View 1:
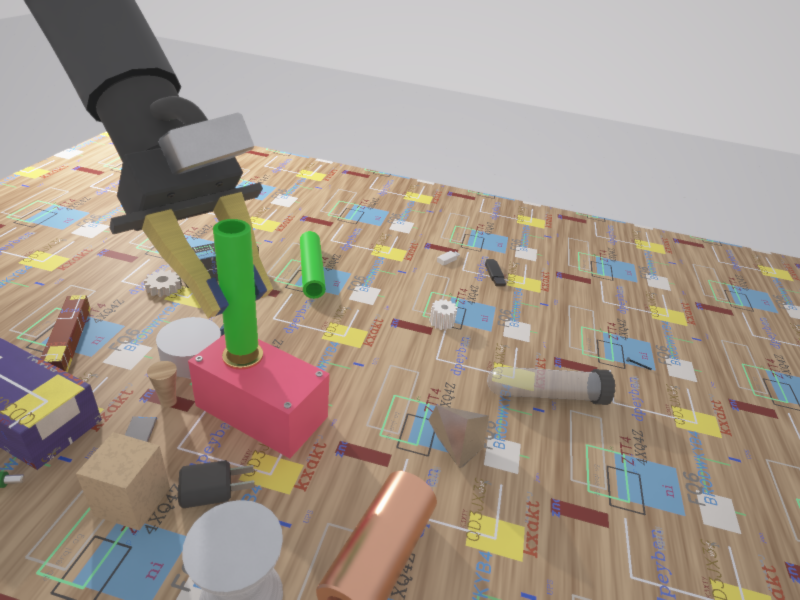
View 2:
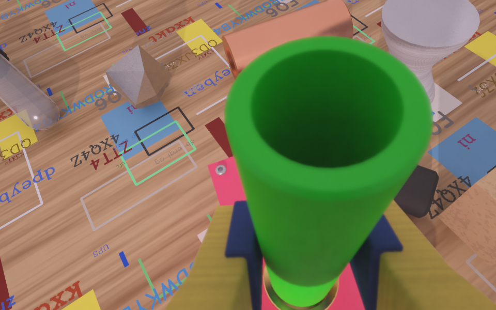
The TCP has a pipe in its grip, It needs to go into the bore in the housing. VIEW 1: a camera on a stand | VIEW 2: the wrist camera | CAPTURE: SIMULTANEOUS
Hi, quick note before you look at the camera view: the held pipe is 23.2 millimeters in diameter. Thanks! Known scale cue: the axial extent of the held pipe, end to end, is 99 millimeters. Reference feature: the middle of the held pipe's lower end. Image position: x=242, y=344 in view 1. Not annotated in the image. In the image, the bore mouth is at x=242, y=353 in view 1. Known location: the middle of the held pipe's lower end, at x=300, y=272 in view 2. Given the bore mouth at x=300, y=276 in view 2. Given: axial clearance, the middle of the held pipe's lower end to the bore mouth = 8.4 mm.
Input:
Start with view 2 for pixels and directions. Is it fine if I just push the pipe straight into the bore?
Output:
Yes. It's lined up and straight, so guide it straight in.
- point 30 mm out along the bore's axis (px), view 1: x=239, y=322
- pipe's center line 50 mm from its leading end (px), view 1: x=237, y=290
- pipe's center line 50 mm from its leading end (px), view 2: x=306, y=232
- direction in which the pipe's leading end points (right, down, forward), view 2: [0.11, 0.50, 0.86]
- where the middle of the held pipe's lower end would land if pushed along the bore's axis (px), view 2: x=299, y=276
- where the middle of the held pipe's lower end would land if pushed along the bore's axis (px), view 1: x=243, y=353

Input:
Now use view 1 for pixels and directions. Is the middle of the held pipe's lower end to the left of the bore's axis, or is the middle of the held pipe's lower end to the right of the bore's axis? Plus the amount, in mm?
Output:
right, 0.2 mm
